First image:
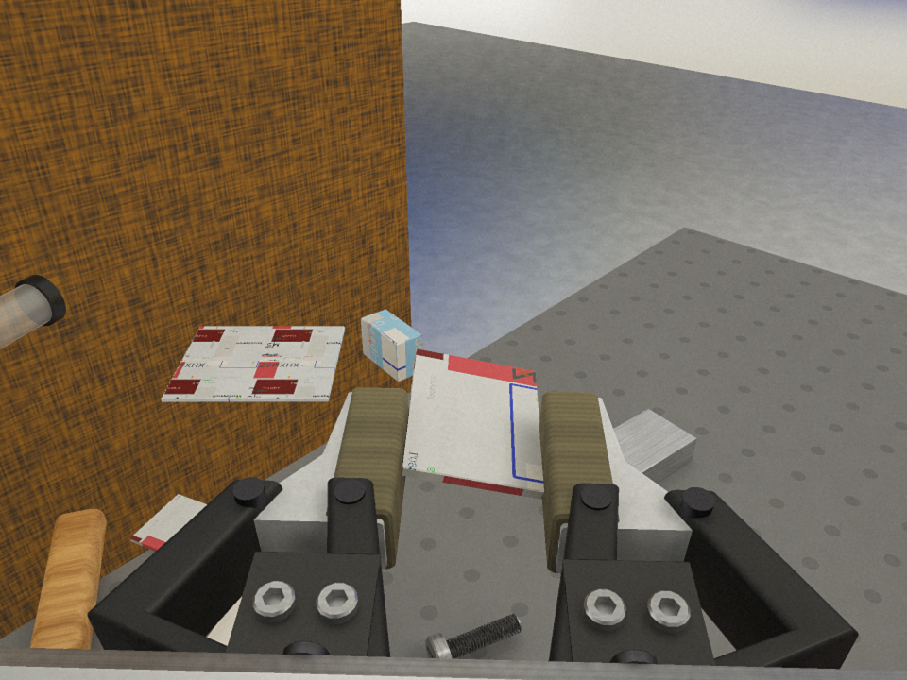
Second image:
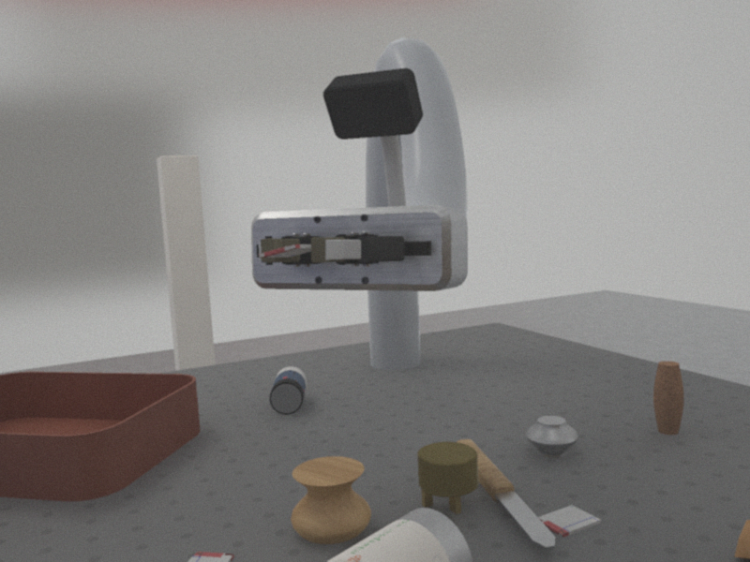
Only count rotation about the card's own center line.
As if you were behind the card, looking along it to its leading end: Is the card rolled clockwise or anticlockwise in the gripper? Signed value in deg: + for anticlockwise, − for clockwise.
-12
